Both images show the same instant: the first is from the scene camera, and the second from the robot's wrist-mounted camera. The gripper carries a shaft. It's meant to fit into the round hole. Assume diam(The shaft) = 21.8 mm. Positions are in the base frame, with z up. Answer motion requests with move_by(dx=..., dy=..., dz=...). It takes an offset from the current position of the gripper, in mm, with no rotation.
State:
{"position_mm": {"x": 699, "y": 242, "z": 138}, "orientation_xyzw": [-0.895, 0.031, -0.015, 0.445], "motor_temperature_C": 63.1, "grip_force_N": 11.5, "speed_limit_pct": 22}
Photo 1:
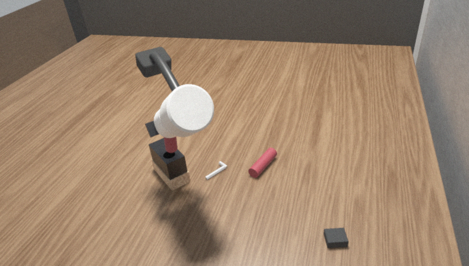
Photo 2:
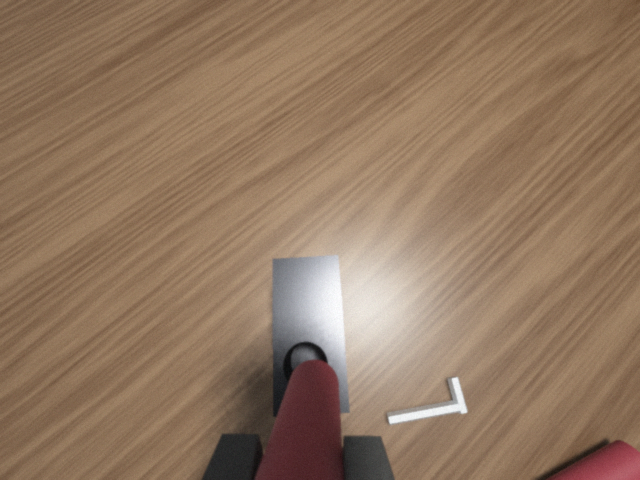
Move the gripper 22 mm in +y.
move_by(dx=0, dy=22, dz=0)

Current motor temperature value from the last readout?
63.1 C
